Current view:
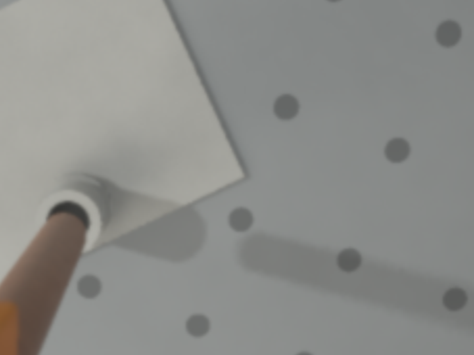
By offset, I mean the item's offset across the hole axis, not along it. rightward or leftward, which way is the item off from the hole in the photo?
rightward

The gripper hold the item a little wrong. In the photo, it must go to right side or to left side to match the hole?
Left side

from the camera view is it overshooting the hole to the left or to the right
to the right
